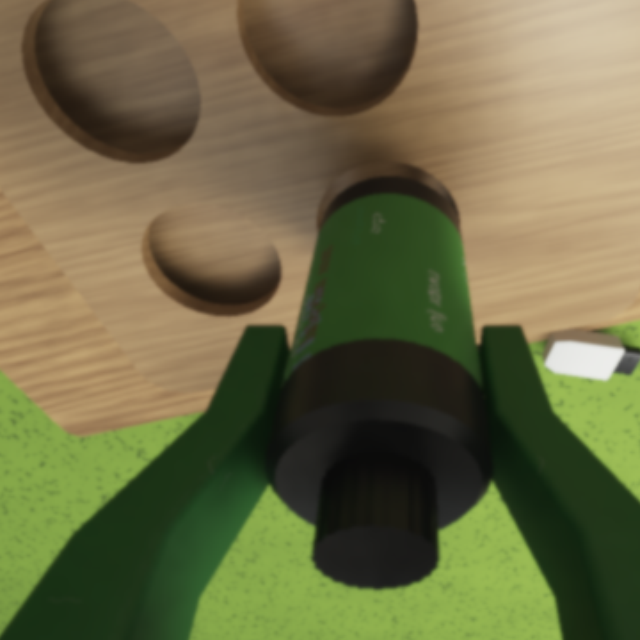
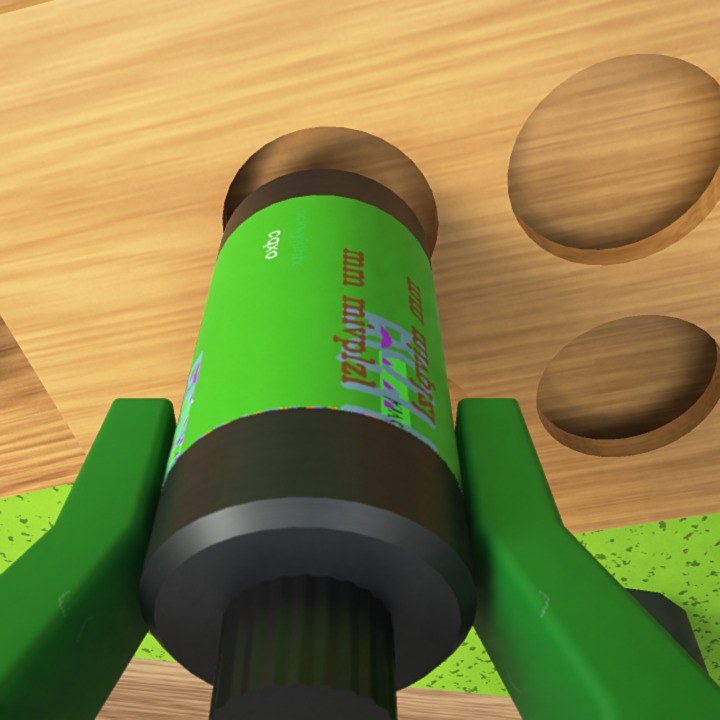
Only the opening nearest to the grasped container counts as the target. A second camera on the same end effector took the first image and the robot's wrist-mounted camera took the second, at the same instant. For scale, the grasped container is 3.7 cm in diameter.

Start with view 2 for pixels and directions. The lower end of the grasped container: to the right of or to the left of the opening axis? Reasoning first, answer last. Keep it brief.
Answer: Leading end at (325, 259), opening at (330, 229)
Gap along the axis ≈ 7.4 mm
Pushed straight in, it lands at (326, 238)
Its miss has a component of 3.9 px left
Scale that way ≈ 5.43 px/mm
Offset = 3.9 / 5.43 = 0.7 mm
Answer: Left
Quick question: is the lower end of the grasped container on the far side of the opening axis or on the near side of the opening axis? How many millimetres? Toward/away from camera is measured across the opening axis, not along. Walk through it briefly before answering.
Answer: View 2: leading end at (325, 259), opening at (330, 229)
View 1: leading end at (390, 237), opening at (388, 228)
Let g be the gap along the axis, d the offset away from view 2's camera, and s the offset to the right in view 2
s ≈ -0.7 mm
In view 2 it looks 5.3 mm out along the axis: 0.49 g + 0.87 d = 5.3
In view 1 it looks 2.2 mm out along the axis: 0.52 g - 0.85 d + 0.01 s = 2.2
Solving: g = 7.4 mm, d = 1.9 mm
Answer: Far side, 1.9 mm
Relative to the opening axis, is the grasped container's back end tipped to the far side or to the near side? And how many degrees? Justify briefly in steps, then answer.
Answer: Leading end at (325, 259)
50 mm back along its center line: (315, 460)
If it were straight, that would be at (315, 459)
The difference has a component of 1.0 px to the far side
At about 5.39 px/mm, that's 1.0 / 5.39 = 0.2 mm
Its back end leans asin(0.2 / 50) = 0° that way
Answer: 0°
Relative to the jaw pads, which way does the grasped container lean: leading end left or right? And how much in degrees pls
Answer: 0°
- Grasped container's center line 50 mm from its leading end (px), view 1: (384, 373)
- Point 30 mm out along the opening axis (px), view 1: (385, 295)
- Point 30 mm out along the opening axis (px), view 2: (326, 325)
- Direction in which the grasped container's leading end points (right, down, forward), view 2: [0.00, -0.63, 0.78]
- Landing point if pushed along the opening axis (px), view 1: (391, 222)
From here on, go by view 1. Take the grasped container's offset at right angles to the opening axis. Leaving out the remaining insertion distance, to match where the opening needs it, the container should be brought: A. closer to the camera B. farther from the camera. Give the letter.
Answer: B
